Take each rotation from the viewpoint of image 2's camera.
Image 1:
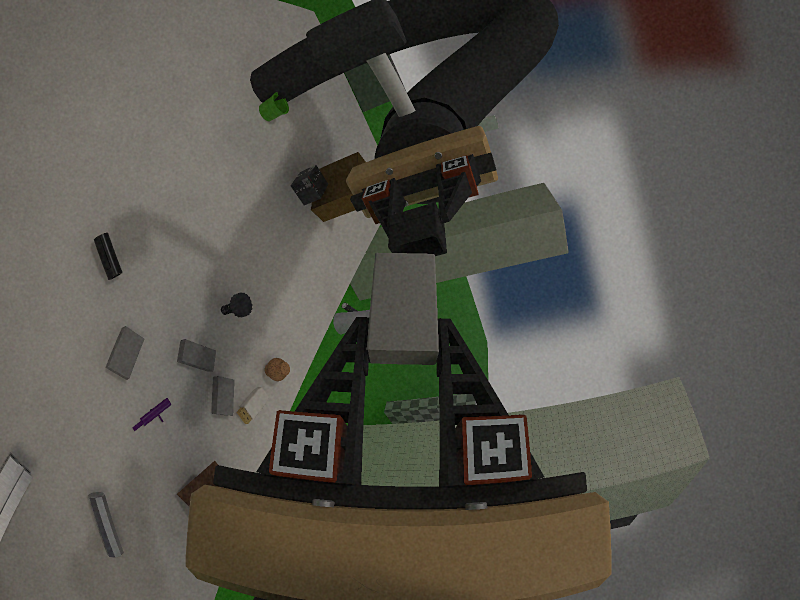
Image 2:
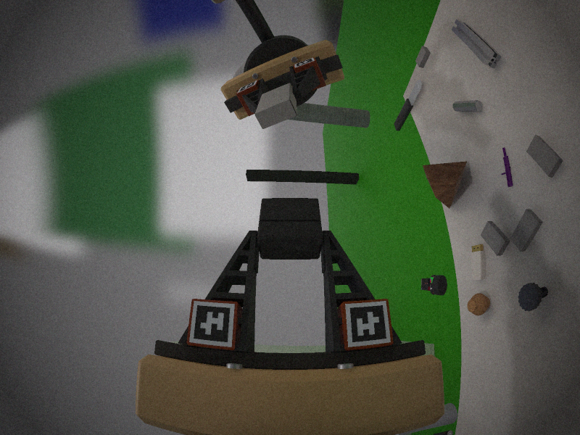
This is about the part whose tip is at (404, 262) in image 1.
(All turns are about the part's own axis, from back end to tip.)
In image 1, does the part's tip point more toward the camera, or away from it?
Away
